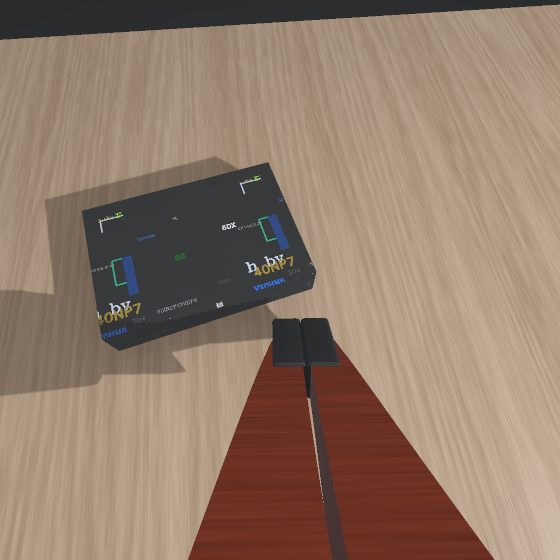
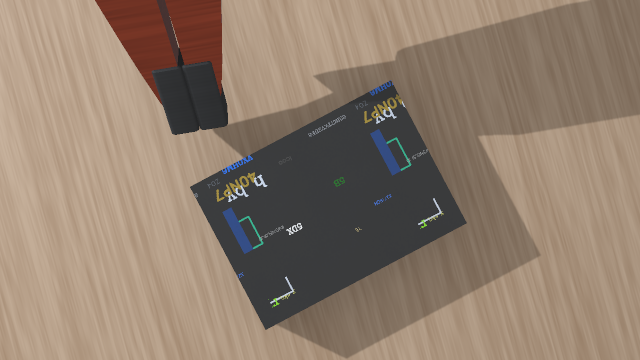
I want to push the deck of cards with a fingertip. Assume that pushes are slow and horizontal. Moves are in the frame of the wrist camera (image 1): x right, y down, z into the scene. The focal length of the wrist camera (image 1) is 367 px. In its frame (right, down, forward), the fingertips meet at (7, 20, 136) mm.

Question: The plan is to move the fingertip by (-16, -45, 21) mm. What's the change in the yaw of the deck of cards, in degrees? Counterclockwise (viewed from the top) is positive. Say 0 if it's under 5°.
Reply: 35

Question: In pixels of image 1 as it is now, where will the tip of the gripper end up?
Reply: (260, 221)

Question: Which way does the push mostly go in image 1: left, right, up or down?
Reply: up

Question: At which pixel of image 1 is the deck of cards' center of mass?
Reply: (198, 250)

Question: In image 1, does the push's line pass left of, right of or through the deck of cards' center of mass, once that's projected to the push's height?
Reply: Right of it
